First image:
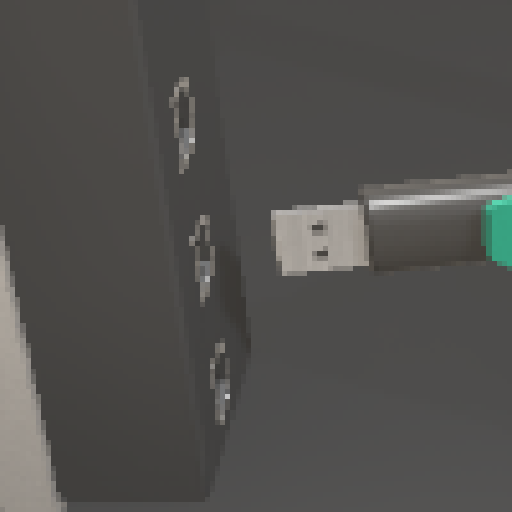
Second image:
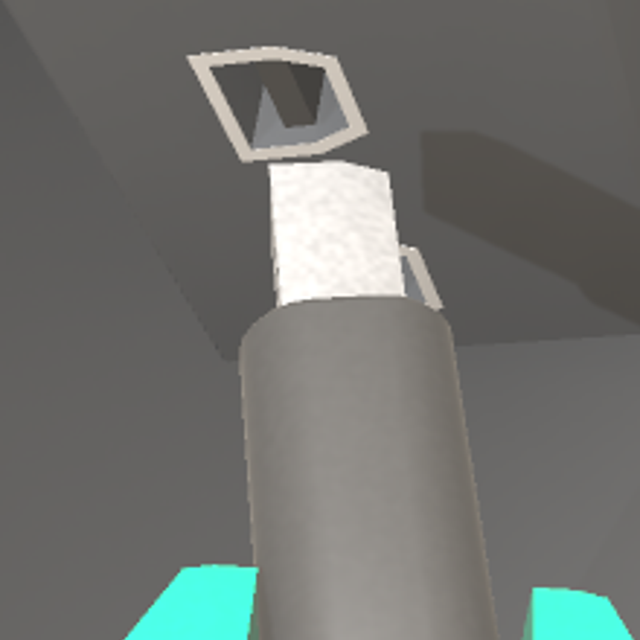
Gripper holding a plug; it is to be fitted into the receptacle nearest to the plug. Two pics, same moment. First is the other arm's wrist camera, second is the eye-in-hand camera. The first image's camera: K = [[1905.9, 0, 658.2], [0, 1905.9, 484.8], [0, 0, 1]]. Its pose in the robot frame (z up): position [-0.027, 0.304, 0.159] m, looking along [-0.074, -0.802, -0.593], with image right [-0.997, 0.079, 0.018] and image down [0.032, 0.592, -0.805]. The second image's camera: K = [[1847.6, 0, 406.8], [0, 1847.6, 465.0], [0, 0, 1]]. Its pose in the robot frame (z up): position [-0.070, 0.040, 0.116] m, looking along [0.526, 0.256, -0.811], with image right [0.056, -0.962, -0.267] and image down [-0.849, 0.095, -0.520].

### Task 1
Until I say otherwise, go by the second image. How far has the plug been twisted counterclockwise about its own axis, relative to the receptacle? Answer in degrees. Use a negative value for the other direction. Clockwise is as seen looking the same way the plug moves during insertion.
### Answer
-18
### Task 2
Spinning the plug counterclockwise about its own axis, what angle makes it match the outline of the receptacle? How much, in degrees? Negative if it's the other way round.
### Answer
18
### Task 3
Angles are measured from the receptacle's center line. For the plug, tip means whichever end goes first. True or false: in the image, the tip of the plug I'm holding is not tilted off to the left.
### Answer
False
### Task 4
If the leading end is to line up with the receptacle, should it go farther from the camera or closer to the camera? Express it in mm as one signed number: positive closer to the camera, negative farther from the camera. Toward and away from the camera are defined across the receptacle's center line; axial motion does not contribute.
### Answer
-1.7
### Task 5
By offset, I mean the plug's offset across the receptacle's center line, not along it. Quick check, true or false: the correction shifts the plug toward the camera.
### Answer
False
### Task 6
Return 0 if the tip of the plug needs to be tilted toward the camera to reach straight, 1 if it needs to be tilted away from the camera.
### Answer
0
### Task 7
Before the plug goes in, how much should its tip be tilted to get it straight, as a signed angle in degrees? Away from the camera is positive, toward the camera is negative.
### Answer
-6°
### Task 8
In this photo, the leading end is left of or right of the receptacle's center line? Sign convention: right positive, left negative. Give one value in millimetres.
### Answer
4.0
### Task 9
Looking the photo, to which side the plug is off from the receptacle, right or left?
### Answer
Right
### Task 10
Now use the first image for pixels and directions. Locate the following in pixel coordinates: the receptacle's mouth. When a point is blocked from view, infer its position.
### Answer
(203, 255)
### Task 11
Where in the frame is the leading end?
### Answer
(275, 241)
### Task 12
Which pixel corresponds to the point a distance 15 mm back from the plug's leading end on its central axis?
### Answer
(385, 229)
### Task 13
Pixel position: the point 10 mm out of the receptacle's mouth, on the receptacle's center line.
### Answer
(278, 256)
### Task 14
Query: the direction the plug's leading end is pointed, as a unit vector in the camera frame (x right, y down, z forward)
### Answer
[-0.97, 0.14, -0.21]
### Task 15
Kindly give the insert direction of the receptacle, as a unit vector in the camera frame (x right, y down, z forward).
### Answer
[-1.00, 0.00, -0.03]
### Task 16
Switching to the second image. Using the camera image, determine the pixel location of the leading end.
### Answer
(328, 203)
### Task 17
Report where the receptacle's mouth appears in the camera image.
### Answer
(283, 103)
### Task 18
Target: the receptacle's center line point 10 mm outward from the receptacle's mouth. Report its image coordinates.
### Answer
(260, 222)
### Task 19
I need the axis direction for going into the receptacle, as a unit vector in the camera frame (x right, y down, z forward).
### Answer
[0.11, -0.85, 0.51]
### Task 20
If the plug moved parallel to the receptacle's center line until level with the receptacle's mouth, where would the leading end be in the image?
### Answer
(346, 97)
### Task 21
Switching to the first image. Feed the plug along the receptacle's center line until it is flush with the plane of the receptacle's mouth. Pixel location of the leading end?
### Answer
(209, 240)
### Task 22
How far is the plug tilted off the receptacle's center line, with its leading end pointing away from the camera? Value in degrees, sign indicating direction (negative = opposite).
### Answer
-11
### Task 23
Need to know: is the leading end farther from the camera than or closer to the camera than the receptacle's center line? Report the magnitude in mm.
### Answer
3.9 mm farther
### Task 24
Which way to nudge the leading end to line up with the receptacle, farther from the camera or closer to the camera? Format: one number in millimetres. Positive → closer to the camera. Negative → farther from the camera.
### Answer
3.9
